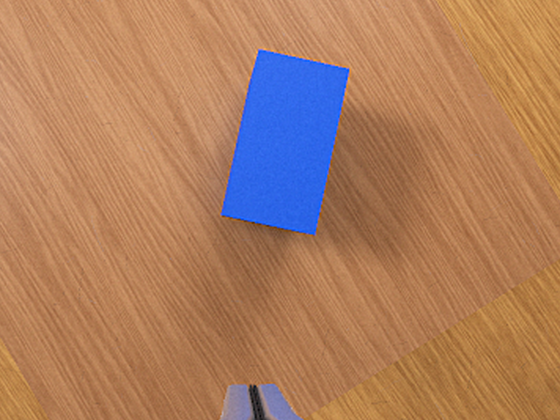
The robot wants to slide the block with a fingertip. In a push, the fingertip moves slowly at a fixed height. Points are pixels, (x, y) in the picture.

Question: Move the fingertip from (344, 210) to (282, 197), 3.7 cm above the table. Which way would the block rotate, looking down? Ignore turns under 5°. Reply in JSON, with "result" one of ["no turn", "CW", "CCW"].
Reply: {"result": "CW"}
